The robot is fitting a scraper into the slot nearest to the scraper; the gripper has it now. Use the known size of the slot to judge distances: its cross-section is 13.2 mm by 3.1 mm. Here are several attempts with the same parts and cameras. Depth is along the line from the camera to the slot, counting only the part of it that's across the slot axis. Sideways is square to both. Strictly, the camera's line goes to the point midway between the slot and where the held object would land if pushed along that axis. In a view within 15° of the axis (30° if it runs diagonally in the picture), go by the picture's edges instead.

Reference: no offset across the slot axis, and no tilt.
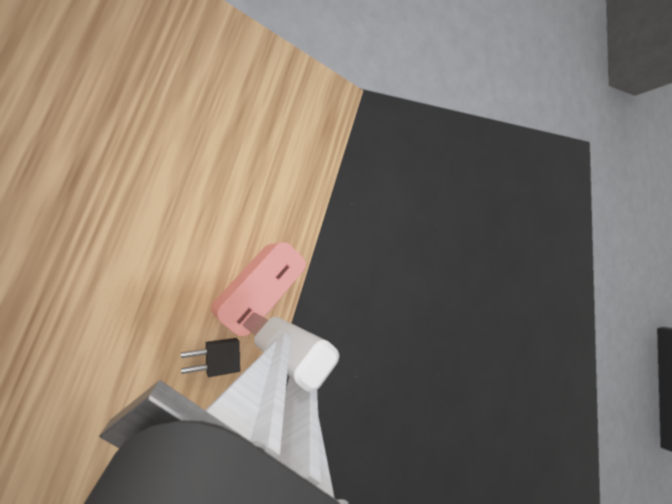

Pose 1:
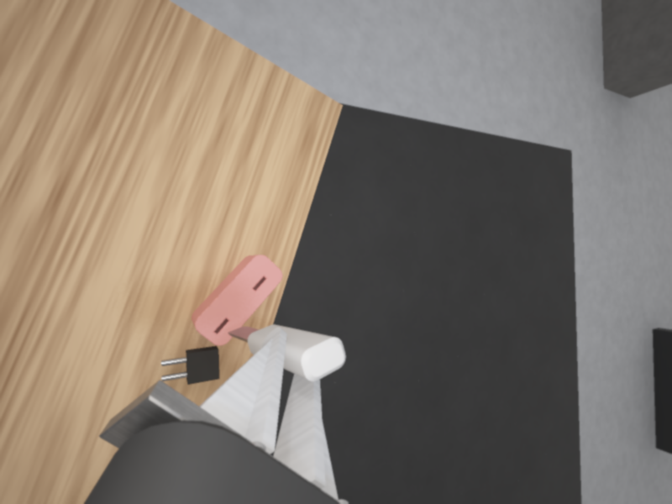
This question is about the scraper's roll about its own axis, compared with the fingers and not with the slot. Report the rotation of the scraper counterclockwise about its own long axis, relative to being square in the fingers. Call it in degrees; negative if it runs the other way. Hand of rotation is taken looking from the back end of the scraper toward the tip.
-32

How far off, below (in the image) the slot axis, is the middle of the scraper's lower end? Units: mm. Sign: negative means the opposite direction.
-2.7

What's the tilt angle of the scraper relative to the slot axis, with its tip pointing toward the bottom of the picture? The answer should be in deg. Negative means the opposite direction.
4

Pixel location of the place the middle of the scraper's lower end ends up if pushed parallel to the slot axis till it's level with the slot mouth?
[227, 322]

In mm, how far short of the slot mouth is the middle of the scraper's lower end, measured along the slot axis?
Can't tell exactly from nearly end-on: roughly 10 to 40 mm. A side view would help.

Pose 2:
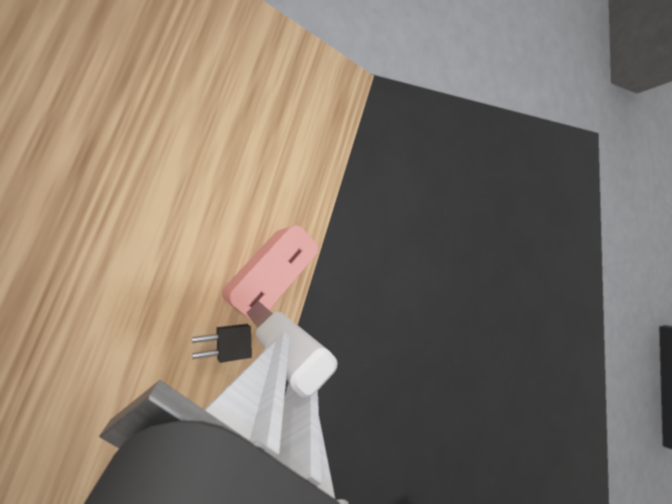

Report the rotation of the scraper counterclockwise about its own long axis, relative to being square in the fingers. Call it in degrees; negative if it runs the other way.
-5

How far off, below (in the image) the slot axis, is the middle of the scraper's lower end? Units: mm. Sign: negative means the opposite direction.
4.4

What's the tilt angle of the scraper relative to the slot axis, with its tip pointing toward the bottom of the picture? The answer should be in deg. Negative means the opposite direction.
-5

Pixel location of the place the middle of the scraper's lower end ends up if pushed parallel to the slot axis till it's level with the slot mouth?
[251, 306]

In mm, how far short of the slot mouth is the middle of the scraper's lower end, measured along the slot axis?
Can't tell exactly from nearly end-on: roughly 0 to 10 mm. A side view would help.

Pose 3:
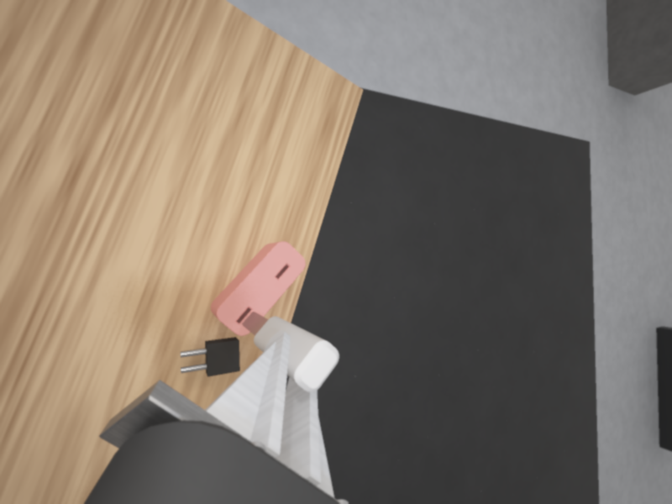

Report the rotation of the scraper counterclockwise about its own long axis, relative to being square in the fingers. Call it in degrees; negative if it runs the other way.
0

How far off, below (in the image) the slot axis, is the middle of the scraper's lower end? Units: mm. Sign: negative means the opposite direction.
0.0

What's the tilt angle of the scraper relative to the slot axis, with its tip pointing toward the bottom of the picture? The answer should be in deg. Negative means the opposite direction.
0

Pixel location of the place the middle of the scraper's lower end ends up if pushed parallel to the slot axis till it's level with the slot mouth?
[244, 315]

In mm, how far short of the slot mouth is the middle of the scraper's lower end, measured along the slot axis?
Can't tell exactly from nearly end-on: roughly 0 to 19 mm. A side view would help.

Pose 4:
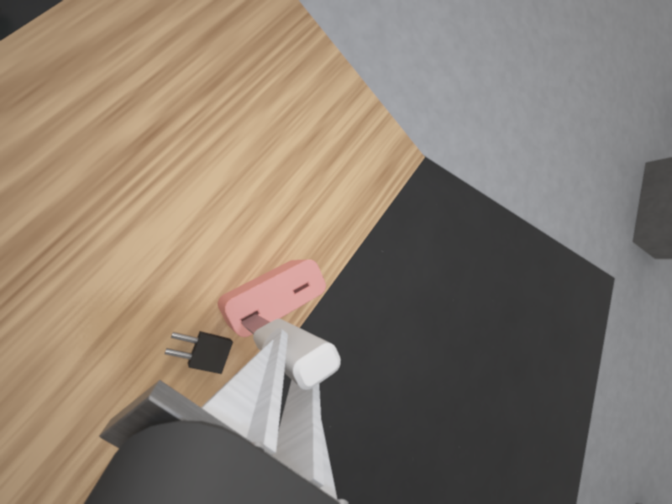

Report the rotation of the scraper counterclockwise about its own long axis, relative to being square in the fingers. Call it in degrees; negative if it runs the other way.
-22

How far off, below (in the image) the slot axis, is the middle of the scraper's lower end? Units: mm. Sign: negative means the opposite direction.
1.0

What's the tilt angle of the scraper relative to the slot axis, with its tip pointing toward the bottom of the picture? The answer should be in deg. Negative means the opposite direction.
0

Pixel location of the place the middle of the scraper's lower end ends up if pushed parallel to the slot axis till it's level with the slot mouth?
[247, 318]

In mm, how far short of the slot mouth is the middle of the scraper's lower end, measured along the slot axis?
Can't tell exactly at this size: roughly 0 to 8 mm. A closer look would help.

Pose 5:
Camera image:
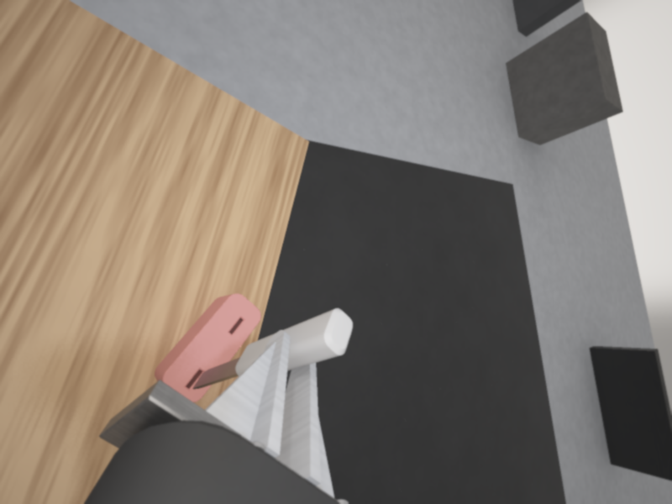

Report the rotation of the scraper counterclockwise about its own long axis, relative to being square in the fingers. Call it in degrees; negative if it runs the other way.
0

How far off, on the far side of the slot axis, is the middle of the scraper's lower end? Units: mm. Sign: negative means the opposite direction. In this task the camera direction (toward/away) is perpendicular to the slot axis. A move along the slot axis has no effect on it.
-2.2

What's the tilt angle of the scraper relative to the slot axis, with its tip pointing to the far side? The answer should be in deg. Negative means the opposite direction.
-3

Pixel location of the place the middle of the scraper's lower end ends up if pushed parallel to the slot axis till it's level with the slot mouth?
[191, 377]

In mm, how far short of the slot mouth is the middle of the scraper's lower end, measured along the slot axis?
17.3 mm

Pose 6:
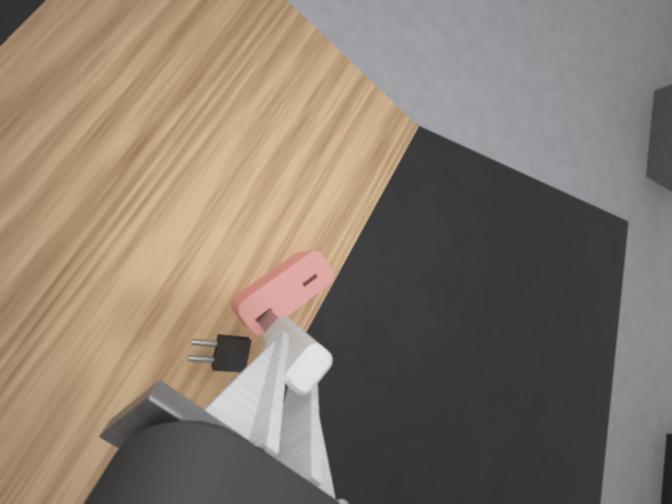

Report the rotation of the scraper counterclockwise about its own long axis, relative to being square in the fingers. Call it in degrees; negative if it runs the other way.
0

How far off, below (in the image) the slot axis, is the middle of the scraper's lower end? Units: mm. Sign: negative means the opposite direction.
0.0

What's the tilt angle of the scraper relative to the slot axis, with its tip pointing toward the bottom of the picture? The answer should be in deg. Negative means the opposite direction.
-1

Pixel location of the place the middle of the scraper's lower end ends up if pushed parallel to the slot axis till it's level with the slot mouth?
[263, 315]

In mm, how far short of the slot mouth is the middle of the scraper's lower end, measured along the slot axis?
Can't tell exactly at this size: roughly 0 to 9 mm. A closer look would help.

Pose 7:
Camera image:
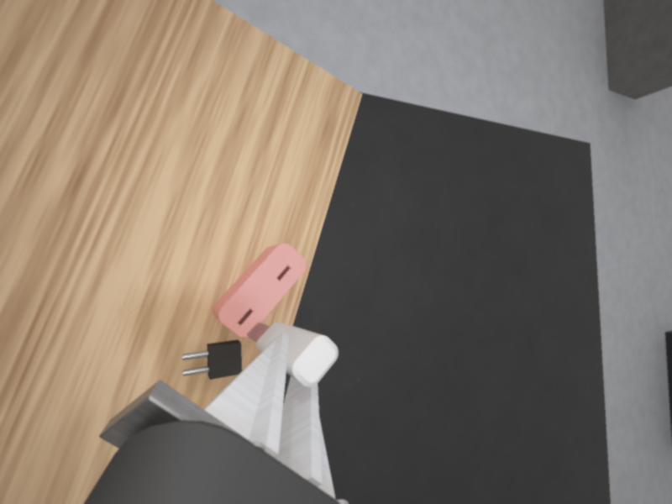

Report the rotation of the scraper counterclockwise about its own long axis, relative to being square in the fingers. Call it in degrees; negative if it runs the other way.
-4

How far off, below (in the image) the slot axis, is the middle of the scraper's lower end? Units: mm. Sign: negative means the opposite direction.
7.0

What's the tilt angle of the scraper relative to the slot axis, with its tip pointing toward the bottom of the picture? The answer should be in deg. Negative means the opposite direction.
3

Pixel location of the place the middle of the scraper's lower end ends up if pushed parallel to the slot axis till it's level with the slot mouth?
[249, 326]

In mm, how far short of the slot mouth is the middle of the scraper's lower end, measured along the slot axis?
Can't tell exactly from nearly end-on: roughly 0 to 18 mm. A side view would help.
